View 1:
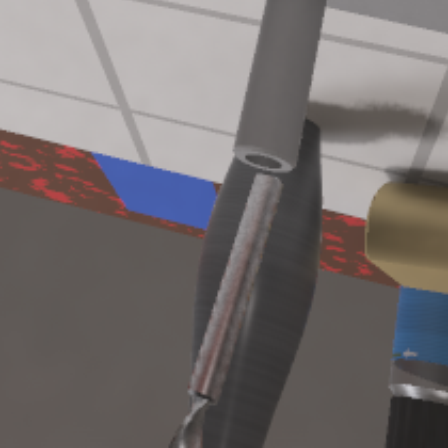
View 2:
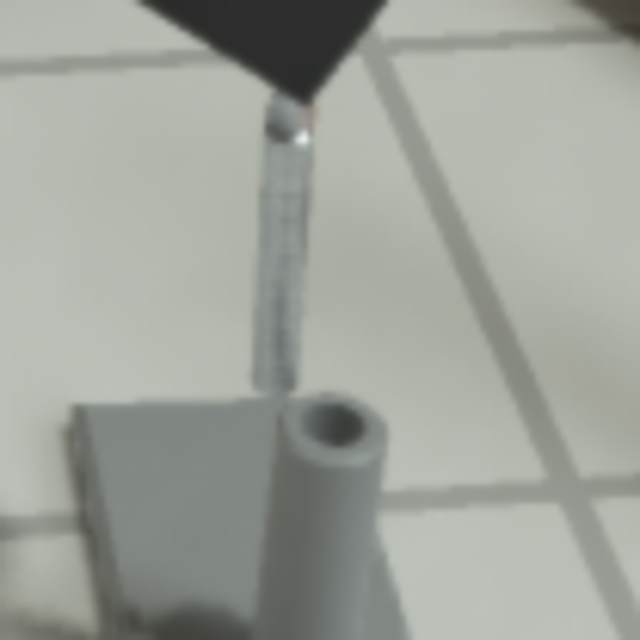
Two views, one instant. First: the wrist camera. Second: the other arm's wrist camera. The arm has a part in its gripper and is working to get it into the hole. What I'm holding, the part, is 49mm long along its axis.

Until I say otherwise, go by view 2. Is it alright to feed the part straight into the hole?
Not yet. Tilt the part's rear end 2° right and 7° to the far side, pivoting on its leading end. Move the part 0.0041 m right. Then push it straight in.
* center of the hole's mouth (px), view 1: [263, 161]
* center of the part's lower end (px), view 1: [270, 178]
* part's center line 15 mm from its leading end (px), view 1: [225, 321]
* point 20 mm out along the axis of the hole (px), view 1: [224, 355]
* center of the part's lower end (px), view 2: [274, 383]
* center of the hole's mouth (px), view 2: [333, 424]
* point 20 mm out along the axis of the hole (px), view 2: [366, 173]
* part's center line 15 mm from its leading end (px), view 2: [284, 211]
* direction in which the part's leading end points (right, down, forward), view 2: [0.06, 0.76, 0.65]
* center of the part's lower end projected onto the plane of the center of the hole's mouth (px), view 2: [270, 415]
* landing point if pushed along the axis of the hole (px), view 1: [275, 154]
